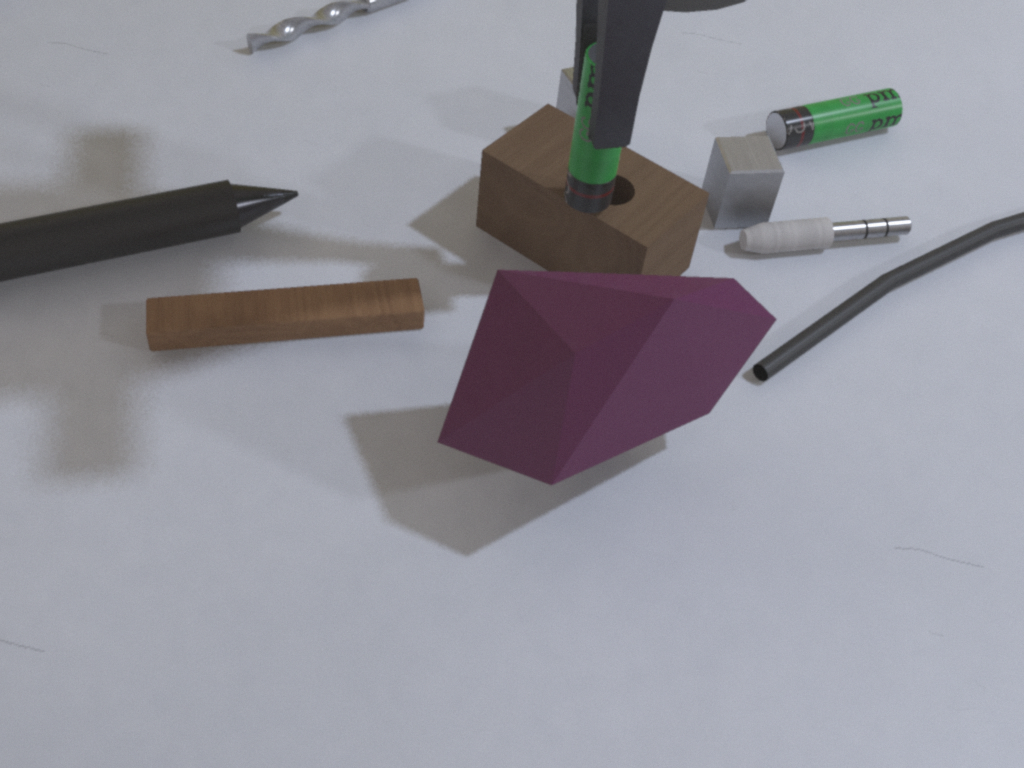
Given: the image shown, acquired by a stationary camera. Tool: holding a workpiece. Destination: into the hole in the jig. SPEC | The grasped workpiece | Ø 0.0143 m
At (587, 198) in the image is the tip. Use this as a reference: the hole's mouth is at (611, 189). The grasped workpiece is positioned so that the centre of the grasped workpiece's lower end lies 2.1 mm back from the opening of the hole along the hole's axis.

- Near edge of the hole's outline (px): (608, 204)
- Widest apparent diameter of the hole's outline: 48 px
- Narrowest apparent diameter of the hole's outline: 31 px
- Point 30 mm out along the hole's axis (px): (626, 108)
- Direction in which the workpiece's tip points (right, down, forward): [-0.08, 0.65, 0.76]
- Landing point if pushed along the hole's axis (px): (586, 203)
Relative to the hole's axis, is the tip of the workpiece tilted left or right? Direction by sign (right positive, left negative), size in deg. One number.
0
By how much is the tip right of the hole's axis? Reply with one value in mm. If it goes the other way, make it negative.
-7
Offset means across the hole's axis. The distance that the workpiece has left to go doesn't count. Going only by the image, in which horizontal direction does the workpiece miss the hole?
Leftward
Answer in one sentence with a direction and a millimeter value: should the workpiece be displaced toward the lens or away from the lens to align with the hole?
It should be displaced 8 mm away from the lens.
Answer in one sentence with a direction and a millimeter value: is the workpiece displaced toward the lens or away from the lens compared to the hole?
It is displaced 8 mm toward the lens.
